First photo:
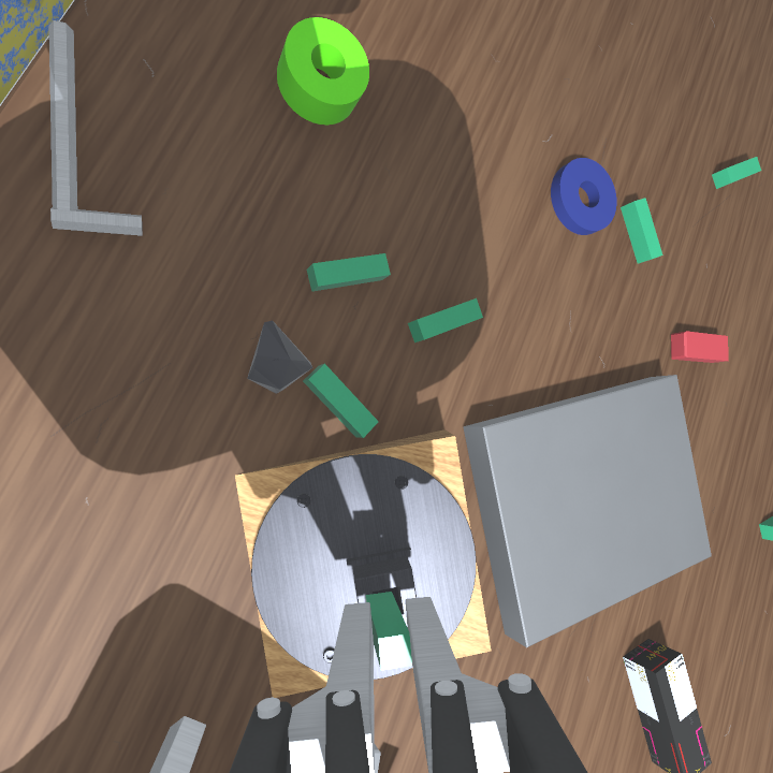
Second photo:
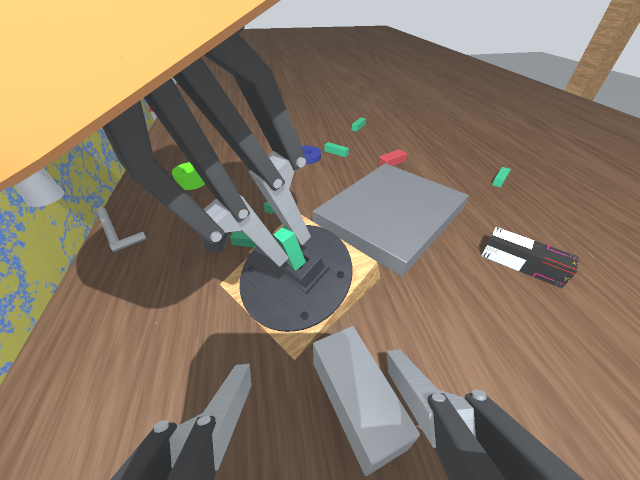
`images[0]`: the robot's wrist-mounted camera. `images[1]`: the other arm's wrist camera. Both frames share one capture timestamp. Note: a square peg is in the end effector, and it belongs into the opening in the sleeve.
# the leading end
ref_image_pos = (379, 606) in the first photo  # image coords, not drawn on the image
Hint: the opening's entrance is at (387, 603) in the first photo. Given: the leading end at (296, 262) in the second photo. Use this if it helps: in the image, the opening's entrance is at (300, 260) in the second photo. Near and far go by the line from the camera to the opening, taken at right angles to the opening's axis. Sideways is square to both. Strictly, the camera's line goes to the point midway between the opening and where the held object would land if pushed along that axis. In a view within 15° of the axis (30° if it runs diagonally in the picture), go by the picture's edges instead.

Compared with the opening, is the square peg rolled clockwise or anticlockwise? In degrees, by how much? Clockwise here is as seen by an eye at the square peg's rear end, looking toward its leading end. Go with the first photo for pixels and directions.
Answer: Clockwise, 5 degrees
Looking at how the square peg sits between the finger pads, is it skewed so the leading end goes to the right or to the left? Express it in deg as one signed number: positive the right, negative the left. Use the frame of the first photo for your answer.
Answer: -7
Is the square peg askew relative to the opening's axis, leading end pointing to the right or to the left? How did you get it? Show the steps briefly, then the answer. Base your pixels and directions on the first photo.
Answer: Leading end at (379, 606)
30 mm back along its center line: (394, 649)
If it were straight, that would be at (387, 650)
The difference has a component of 7.0 px to the right
At about 3.62 px/mm, that's 7.0 / 3.62 = 1.9 mm
Its rear end leans asin(1.9 / 30) = 4° that way, so its leading end points to the left
So: Left
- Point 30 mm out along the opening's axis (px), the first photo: (397, 646)
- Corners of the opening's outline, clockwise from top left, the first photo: (372, 592), (399, 586), (403, 613), (376, 619)
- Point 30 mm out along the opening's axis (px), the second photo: (286, 235)
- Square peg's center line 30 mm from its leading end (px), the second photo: (284, 235)
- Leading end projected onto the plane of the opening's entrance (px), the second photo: (297, 263)
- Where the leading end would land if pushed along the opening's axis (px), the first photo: (379, 604)
